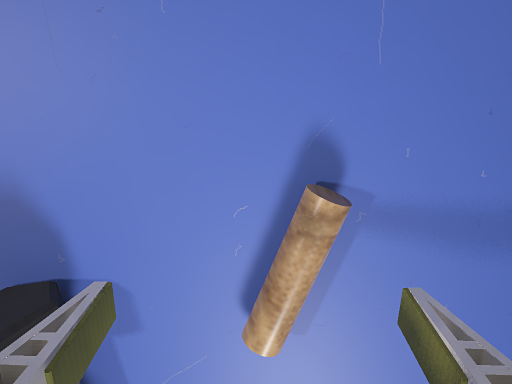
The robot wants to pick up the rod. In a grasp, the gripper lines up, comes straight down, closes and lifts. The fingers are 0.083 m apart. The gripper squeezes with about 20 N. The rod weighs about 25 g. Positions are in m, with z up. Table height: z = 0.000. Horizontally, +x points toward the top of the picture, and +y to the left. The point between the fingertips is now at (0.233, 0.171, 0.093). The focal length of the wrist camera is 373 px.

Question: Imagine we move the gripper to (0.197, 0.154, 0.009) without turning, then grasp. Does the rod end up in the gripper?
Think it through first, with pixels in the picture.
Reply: Open fingertips: (214, 264) and (368, 267)
Their height above the table: 0.009 m
Way in: clear.
The fingers overlap it by 0.015 m from their tips.
Width at the pads: 0.029 m
Once gripped, the pads press on it about 10° from head-on.
Weight: about 25 g
Center of mass: (293, 272), 0.002 m horizontally from the middle of where it's gripped
The pads can hold that.
Answer: Yes.

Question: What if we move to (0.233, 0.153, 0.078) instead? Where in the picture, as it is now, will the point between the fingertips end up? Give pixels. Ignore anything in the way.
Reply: (313, 274)

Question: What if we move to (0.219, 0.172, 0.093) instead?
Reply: (255, 343)

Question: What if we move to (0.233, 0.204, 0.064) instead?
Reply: (169, 254)

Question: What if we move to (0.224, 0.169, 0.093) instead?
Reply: (263, 329)

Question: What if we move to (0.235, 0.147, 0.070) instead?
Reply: (327, 258)

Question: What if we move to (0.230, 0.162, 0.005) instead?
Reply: (276, 206)

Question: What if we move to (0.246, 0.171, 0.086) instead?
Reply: (257, 250)
